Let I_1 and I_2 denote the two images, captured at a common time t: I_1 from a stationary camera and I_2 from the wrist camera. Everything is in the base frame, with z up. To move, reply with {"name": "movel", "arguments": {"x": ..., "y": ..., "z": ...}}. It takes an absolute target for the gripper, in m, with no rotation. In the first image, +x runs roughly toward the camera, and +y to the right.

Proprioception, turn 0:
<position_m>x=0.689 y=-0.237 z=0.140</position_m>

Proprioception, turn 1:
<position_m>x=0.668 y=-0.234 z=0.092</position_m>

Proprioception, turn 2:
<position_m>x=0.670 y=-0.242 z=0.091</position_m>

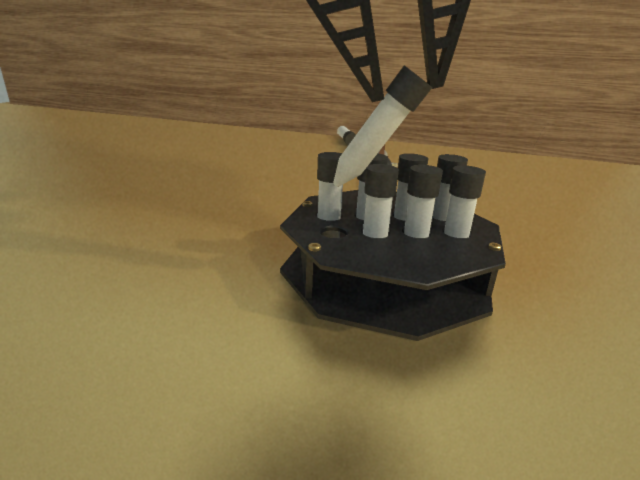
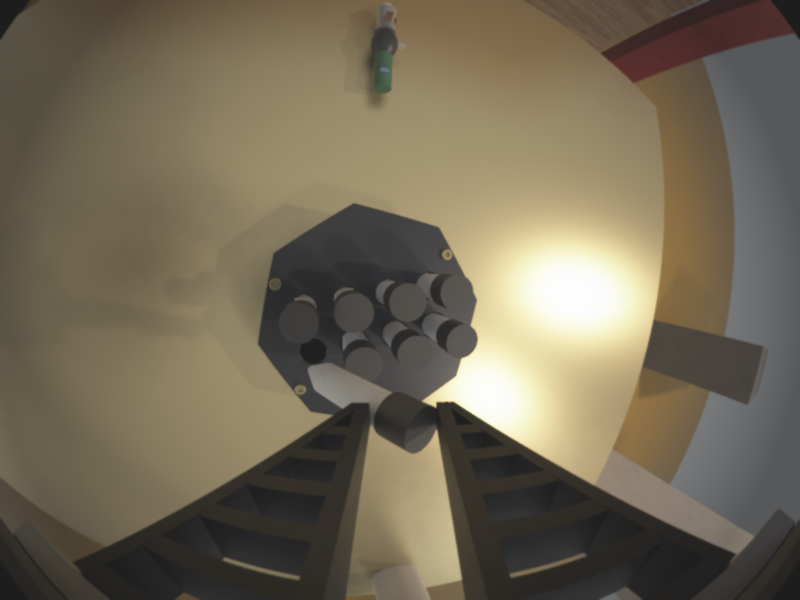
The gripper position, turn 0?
x=0.689 y=-0.237 z=0.140
